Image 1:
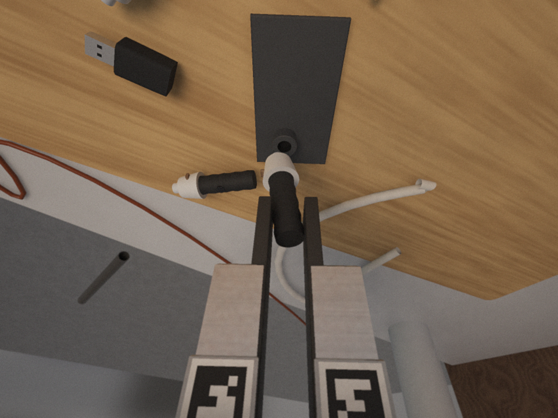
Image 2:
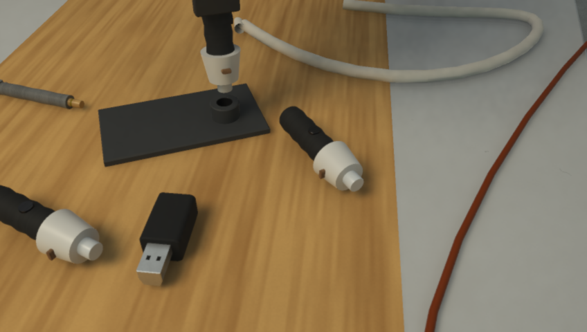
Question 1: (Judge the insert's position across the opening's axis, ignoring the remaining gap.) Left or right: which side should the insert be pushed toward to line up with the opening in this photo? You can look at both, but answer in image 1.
right

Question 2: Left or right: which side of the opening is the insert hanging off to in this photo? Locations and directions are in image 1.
left

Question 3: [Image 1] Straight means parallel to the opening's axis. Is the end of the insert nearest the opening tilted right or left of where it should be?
left
